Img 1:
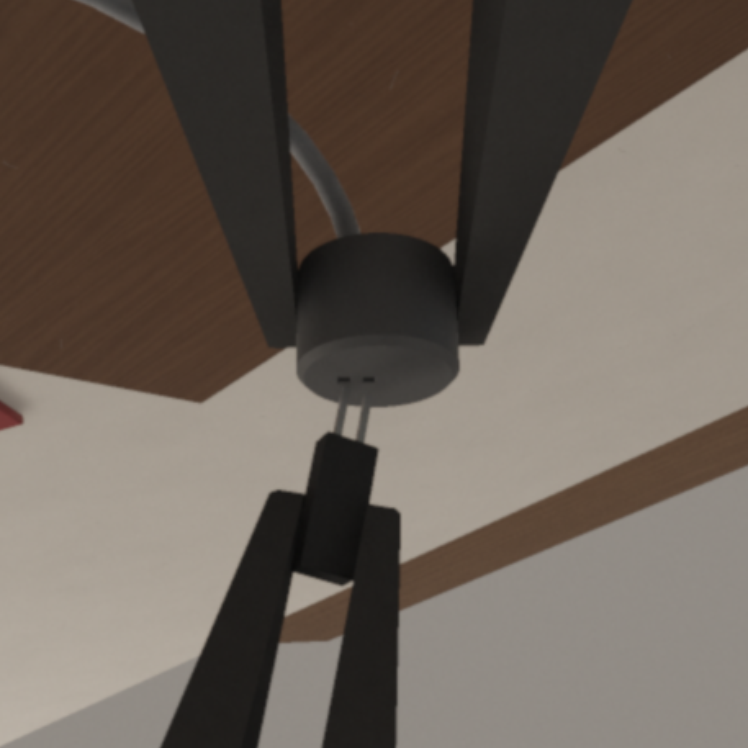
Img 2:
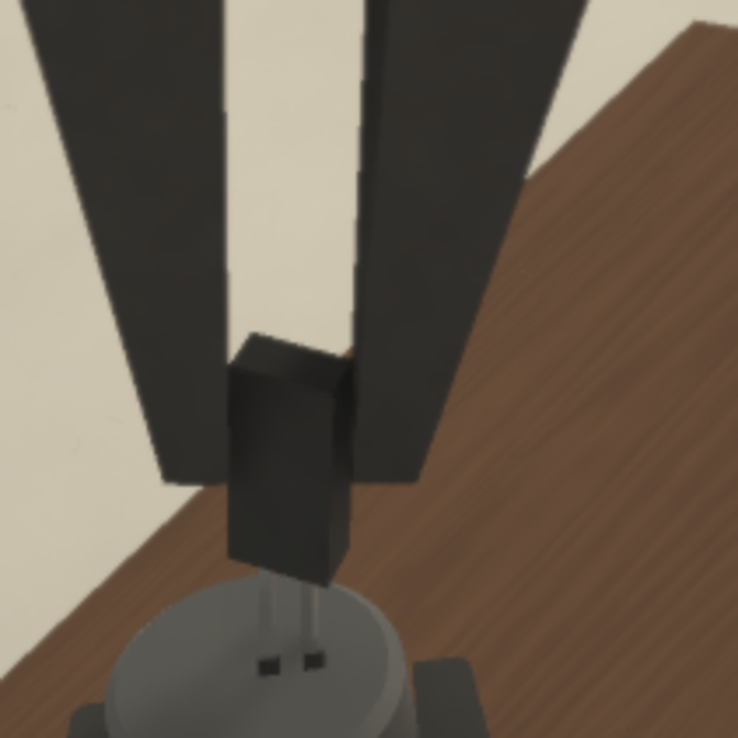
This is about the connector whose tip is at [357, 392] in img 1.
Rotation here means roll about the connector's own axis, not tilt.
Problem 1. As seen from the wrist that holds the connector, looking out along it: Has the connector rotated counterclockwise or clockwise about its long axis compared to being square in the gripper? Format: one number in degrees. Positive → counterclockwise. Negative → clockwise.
-23
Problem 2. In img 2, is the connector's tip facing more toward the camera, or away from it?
Away
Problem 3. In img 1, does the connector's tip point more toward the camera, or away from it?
Away
